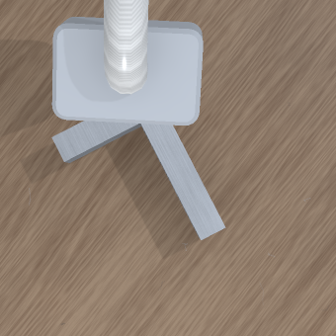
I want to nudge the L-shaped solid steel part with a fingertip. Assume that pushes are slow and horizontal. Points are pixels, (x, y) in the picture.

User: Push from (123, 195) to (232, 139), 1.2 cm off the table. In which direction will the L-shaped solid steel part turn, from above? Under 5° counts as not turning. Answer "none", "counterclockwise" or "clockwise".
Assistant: counterclockwise
